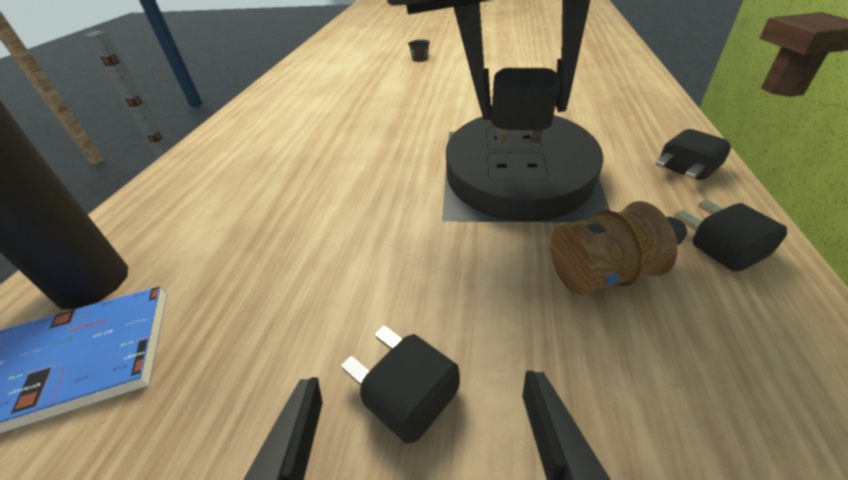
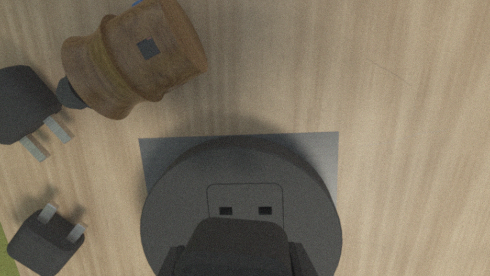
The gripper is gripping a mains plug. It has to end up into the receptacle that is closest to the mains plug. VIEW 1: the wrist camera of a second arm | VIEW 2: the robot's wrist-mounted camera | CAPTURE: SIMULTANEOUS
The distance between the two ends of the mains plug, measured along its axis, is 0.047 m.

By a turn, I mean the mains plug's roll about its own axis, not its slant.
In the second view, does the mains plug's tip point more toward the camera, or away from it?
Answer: away

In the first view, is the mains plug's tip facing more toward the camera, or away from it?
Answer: away

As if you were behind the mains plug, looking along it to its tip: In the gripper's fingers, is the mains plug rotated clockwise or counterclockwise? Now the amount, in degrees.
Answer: clockwise, 3°
